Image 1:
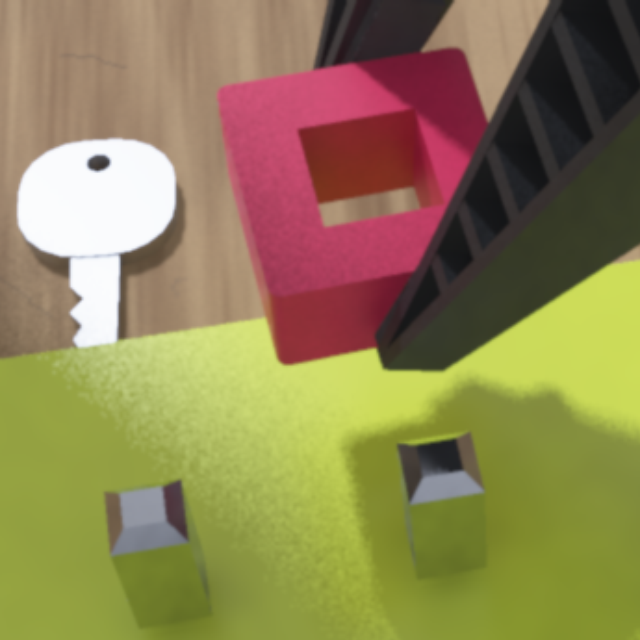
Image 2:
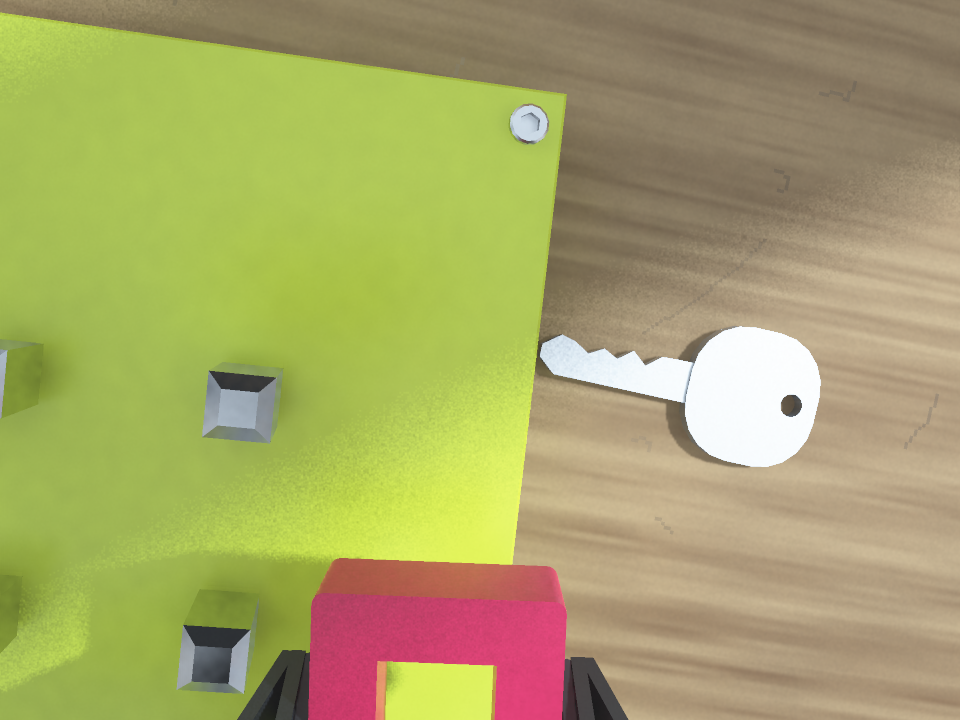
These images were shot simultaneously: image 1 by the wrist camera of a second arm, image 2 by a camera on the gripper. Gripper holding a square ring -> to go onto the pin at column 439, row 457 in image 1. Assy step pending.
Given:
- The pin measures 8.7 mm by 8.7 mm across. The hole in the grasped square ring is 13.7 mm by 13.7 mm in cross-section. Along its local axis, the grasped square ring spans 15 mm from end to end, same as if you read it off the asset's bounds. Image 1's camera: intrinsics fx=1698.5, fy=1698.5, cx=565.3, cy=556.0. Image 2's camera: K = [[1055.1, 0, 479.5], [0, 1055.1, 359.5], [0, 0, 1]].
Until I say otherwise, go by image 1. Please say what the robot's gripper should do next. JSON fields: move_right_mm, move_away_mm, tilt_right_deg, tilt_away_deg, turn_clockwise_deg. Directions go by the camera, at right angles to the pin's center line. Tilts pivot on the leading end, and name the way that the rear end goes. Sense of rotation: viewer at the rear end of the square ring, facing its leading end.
{"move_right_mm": 5.5, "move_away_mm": -28.9, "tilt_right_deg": -3, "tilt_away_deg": 7, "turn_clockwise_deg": 4}
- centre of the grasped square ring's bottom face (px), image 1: [372, 242]
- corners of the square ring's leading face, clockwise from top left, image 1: [226, 167], [458, 126], [521, 320], [278, 369]
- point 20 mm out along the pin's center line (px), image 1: [431, 348]
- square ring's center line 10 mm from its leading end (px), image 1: [371, 192]
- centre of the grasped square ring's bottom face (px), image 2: [439, 671]
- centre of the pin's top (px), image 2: [211, 664]
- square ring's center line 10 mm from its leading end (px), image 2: [436, 703]
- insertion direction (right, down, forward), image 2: [-0.13, -0.07, 0.99]
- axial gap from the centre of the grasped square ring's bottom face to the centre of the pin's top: 4.8 mm
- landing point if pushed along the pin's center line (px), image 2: [436, 659]
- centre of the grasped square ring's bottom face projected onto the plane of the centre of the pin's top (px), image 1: [375, 269]

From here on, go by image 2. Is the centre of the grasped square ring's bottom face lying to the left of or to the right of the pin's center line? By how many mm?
29.4 mm right
